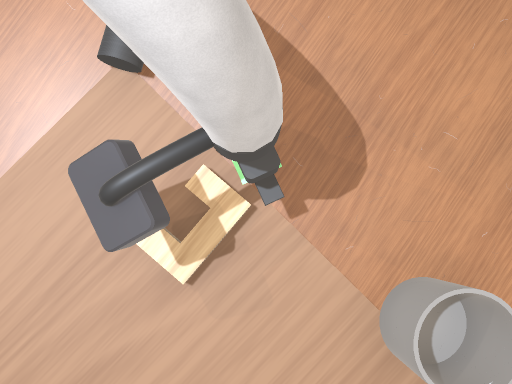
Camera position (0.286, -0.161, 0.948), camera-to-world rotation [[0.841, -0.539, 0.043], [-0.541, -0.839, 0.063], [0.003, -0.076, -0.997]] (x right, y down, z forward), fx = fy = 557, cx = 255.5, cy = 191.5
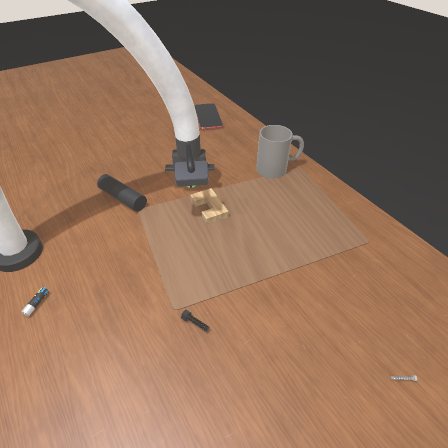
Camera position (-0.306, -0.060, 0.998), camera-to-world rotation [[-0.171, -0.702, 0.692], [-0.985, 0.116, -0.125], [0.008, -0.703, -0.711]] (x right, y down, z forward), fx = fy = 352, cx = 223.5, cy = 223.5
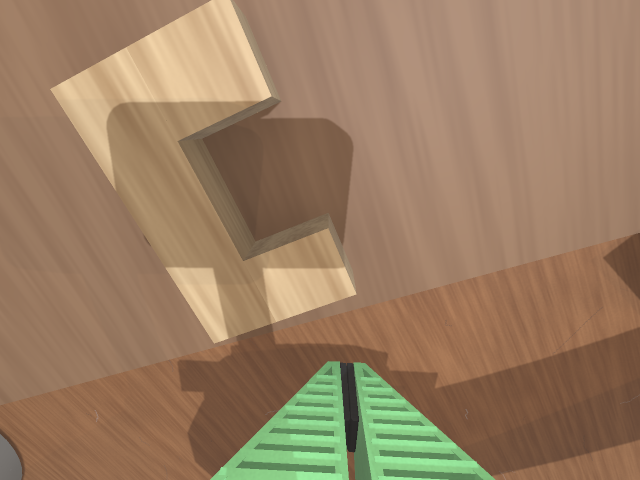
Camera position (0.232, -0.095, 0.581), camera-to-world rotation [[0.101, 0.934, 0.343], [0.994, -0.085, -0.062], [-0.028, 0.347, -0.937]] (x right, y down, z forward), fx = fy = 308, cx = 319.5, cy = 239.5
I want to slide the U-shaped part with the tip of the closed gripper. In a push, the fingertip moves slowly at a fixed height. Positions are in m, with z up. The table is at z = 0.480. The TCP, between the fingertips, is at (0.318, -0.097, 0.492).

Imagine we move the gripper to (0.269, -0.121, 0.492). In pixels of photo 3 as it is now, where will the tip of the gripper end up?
(257, 258)

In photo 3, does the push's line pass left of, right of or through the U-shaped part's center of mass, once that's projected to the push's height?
Through it

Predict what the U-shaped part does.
It slides along with almost no turn.
